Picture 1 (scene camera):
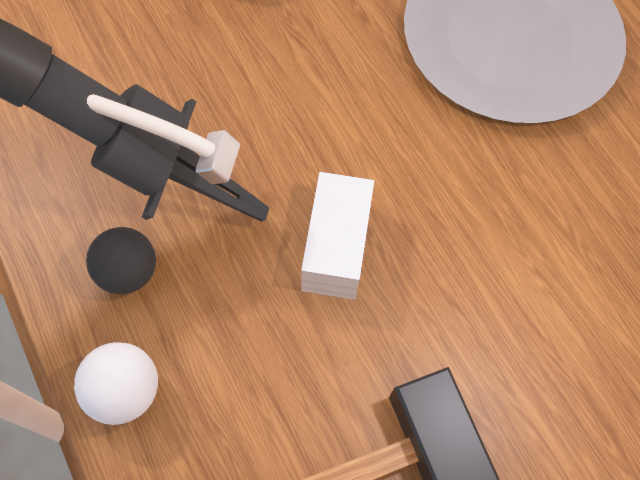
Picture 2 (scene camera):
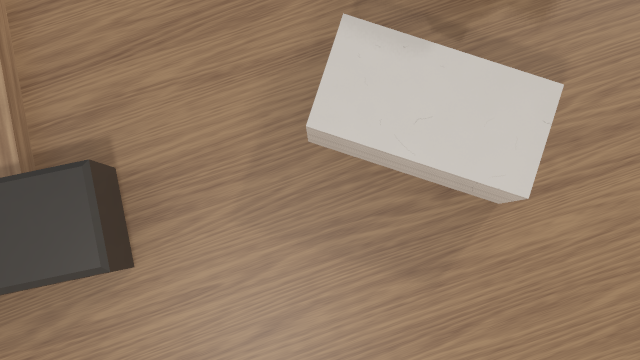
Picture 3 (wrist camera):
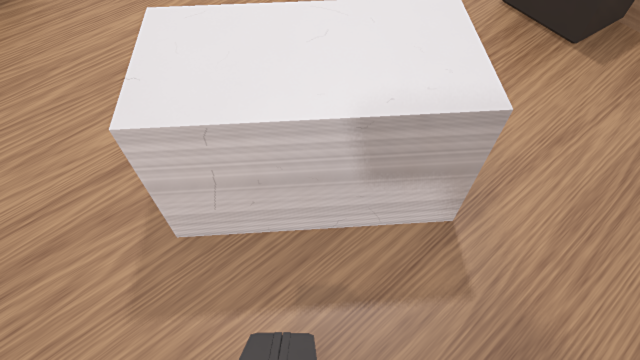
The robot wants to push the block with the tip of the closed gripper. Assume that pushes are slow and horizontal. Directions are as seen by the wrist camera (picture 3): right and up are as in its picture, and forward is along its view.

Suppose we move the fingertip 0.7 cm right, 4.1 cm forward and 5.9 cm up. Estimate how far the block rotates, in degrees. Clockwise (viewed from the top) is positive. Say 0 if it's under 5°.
0

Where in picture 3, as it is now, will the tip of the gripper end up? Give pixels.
(314, 132)

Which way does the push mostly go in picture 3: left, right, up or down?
up

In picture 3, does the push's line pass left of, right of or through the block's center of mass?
Through it
